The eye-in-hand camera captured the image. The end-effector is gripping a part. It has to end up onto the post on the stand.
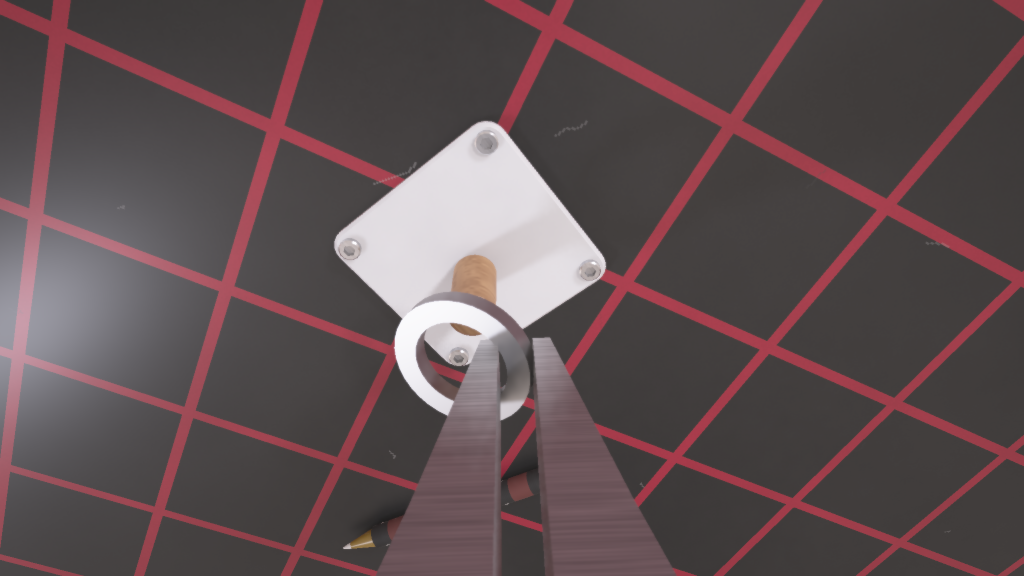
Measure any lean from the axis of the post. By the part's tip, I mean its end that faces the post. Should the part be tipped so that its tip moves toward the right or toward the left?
Its tip should move toward the left.
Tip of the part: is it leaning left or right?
Right.
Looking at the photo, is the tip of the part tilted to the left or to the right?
To the right.
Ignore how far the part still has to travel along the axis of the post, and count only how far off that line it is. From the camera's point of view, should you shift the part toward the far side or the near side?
The near side
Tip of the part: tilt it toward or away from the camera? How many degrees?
Away, 2°
